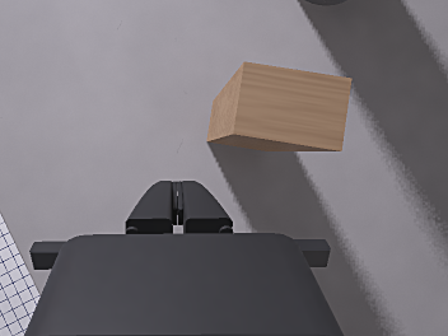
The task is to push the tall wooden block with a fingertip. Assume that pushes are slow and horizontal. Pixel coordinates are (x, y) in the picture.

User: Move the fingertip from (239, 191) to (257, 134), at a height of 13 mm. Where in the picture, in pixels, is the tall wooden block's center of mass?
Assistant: (258, 118)

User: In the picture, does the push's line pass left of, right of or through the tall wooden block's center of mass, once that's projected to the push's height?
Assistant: Right of it

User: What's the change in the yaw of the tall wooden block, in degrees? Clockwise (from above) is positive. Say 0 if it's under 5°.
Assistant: -16
